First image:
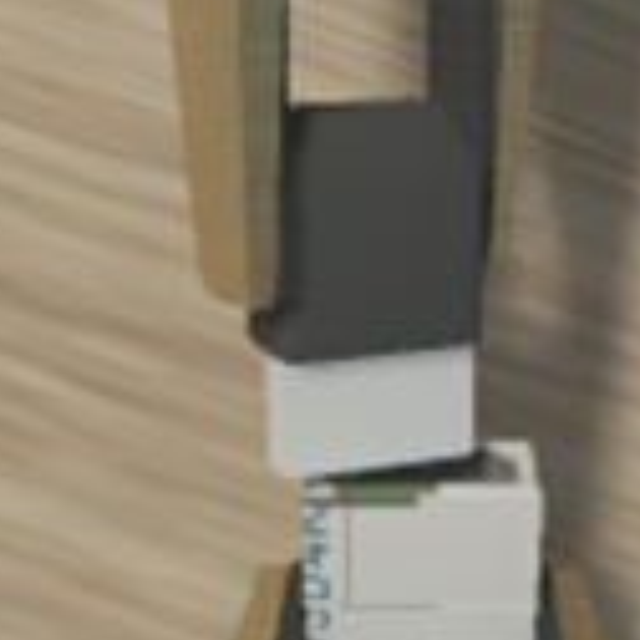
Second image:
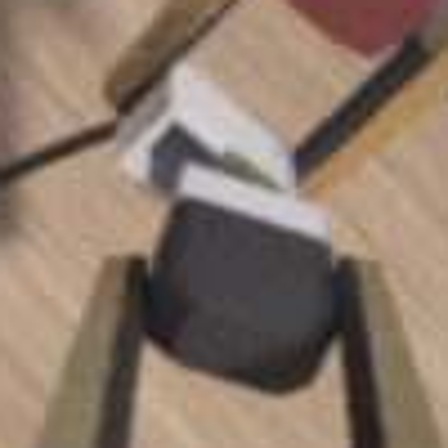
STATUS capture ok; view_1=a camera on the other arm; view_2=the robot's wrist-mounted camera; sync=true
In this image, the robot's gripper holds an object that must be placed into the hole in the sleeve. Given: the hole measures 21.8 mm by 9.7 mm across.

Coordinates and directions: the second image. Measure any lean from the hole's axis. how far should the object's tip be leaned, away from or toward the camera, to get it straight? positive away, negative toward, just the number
+4°

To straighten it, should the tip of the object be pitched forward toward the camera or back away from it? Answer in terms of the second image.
The tip should be pitched back away from the camera.

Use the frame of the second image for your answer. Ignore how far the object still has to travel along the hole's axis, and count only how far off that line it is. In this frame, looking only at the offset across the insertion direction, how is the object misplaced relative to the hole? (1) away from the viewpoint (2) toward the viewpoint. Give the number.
1

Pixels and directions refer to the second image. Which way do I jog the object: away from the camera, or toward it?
toward

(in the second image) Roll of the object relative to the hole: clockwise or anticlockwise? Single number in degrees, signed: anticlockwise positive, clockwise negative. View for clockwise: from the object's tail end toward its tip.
21

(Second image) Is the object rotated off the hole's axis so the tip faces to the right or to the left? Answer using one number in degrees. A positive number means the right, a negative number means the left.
3
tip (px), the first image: (365, 453)
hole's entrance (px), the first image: (420, 465)
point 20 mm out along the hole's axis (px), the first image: (423, 296)
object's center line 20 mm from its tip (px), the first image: (363, 277)
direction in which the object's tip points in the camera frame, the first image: [0.00, 0.96, 0.26]
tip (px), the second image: (242, 211)
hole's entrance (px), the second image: (207, 186)
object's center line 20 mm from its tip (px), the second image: (241, 279)
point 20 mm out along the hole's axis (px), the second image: (211, 242)
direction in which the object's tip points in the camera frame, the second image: [0.02, -0.36, 0.93]
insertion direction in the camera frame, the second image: [-0.04, -0.30, 0.95]
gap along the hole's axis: 2 mm
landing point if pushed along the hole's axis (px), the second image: (242, 206)
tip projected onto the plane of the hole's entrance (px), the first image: (365, 469)

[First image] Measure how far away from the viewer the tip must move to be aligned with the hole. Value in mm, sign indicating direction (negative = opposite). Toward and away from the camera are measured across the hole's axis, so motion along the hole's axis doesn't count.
1

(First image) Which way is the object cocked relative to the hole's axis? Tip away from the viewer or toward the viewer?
toward
